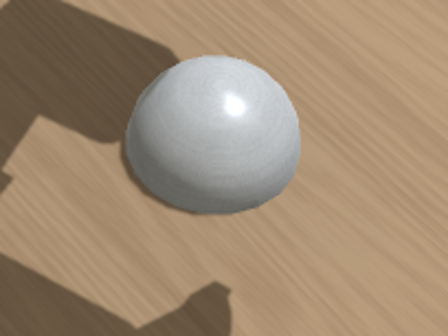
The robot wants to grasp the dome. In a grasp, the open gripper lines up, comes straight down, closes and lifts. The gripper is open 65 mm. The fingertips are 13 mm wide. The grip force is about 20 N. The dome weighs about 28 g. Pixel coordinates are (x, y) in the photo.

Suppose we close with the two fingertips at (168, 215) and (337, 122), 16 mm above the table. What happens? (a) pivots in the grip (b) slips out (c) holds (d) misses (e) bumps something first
b
